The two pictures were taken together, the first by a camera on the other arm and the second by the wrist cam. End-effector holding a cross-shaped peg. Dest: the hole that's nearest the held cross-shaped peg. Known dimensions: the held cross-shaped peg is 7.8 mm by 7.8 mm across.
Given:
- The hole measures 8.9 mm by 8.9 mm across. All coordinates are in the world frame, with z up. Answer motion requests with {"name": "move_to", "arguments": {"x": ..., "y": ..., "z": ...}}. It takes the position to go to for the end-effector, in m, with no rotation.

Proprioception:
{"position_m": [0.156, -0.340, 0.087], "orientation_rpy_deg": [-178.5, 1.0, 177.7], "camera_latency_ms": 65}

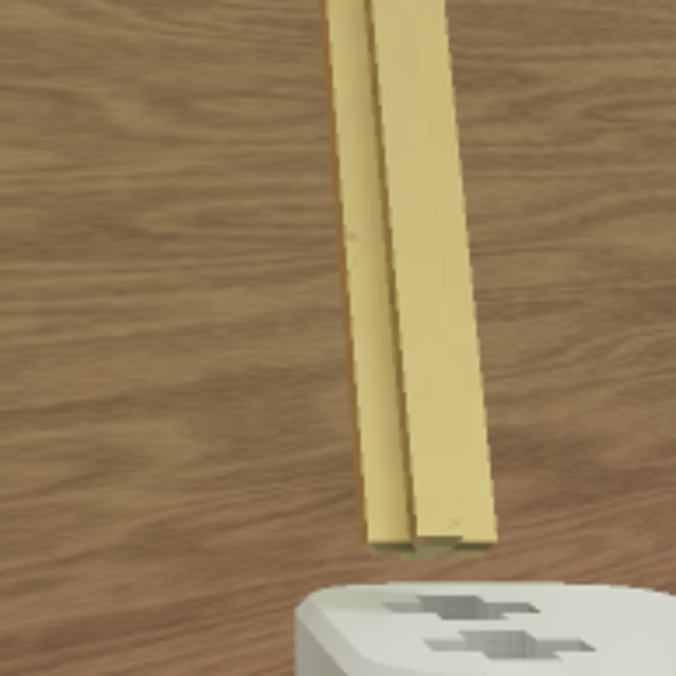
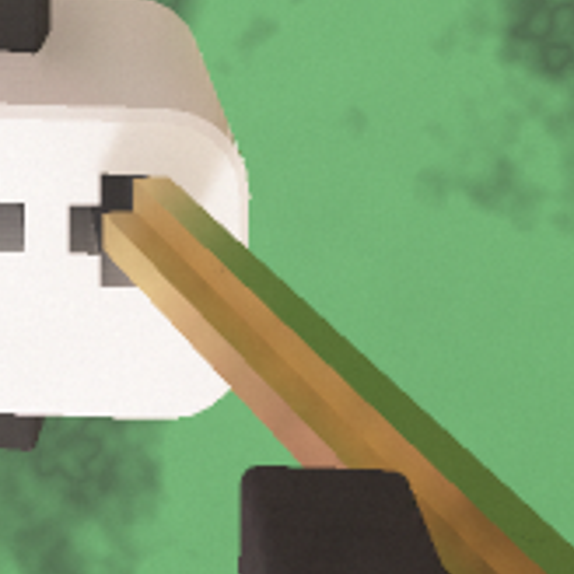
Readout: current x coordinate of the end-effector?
0.156 m
